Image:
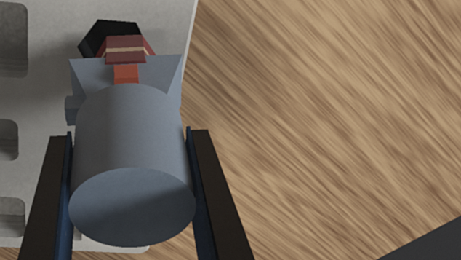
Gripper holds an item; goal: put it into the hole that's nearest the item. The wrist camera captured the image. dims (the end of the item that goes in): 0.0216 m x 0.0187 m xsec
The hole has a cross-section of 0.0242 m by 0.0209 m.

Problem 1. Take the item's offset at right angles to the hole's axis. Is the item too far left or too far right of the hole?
right

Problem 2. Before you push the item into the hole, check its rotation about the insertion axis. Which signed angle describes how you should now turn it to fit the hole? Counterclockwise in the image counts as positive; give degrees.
-8°

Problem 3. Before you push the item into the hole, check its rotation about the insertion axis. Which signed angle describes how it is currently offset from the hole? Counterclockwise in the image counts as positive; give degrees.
+8°

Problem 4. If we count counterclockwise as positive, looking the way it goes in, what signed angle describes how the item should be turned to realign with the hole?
-8°
